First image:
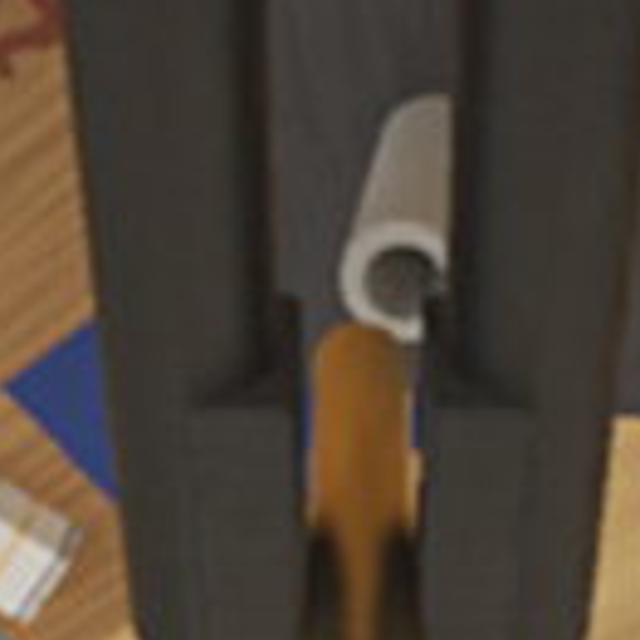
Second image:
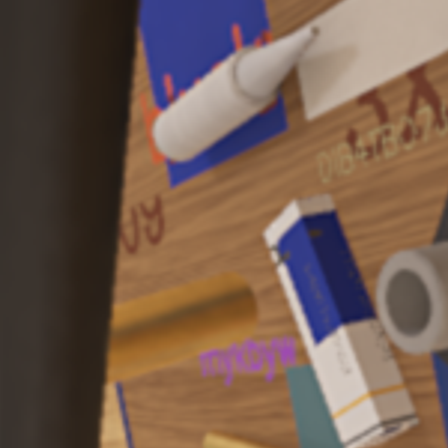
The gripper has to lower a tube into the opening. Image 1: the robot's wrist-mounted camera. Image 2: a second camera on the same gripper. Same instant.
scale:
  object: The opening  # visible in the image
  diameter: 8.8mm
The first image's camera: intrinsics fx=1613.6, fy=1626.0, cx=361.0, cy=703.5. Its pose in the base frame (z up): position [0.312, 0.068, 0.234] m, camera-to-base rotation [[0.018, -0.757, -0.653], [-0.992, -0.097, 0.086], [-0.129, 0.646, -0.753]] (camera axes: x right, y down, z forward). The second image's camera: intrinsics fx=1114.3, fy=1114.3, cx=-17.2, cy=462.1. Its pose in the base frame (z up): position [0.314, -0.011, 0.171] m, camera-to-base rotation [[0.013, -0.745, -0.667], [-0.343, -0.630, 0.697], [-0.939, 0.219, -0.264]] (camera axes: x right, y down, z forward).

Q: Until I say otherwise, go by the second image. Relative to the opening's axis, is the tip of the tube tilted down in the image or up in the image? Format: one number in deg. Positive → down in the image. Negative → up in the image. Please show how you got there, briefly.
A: Tip at (235, 305)
10 mm back along its center line: (165, 327)
If it were straight, that would be at (160, 321)
The difference has a component of 7.4 px down in the image
At about 8.61 px/mm, that's 7.4 / 8.61 = 0.9 mm
Its back end leans asin(0.9 / 10) = 5° that way, so its tip points up in the image
=> -5

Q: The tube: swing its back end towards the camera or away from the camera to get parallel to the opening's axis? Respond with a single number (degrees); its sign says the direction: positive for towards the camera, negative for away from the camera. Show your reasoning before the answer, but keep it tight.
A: Tip at (235, 305)
10 mm back along its center line: (165, 327)
If it were straight, that would be at (160, 321)
The difference has a component of 3.6 px towards the camera
At about 3.78 px/mm, that's 3.6 / 3.78 = 1.0 mm
Its back end leans asin(1.0 / 10) = 6° that way, so its tip points away from the camera
=> -6

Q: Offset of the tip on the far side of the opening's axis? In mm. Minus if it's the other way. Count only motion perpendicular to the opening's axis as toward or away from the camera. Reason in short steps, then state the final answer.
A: The second image: tip at (235, 305), opening at (407, 303)
The first image: tip at (361, 363), opening at (403, 283)
Let g be the gap along the axis, d the offset away from the second image's camera, and s the offset downward in the second image
s ≈ -4.1 mm
In the second image it looks 18.8 mm out along the axis: 0.8 g + 0.6 d + 0.01 s = 18.8
In the first image it looks -2.0 mm across the axis (right is positive): -0.64 d + 0.76 s = -2.0
Solving: g = 24.9 mm, d = -1.7 mm
=> -1.7
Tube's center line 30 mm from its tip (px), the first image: (361, 559)
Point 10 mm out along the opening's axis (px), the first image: (392, 329)
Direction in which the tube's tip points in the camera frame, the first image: [0.00, -0.66, 0.75]
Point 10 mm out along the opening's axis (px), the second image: (340, 317)
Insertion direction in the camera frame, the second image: [0.94, -0.22, 0.26]
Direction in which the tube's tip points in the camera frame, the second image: [0.89, -0.30, 0.35]
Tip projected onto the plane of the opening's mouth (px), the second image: (410, 269)
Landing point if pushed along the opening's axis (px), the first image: (392, 244)

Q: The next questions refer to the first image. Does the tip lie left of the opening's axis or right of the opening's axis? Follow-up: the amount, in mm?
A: Left, 2.1 mm
